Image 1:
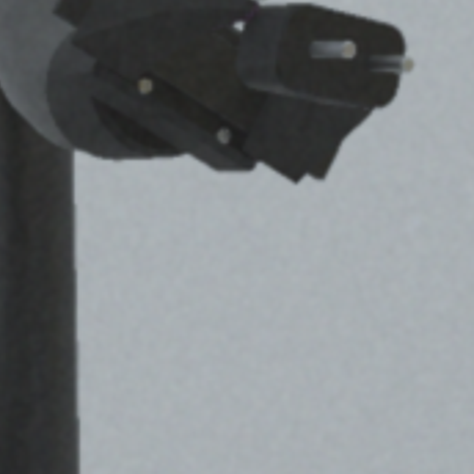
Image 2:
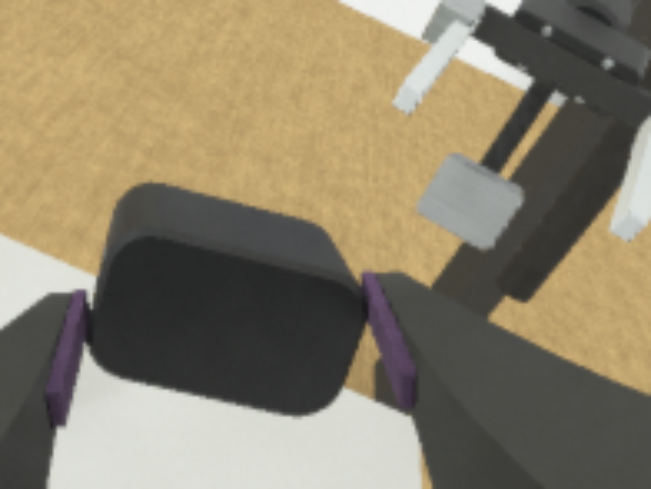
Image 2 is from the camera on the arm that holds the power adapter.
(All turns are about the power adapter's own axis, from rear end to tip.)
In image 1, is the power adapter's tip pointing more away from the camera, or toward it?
Toward
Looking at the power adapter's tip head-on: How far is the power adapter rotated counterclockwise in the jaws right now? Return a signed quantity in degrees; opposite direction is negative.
19
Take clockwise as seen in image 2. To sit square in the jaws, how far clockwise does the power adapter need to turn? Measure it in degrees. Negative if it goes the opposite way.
-19
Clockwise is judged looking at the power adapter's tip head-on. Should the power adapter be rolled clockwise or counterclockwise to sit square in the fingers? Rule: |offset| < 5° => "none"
Clockwise
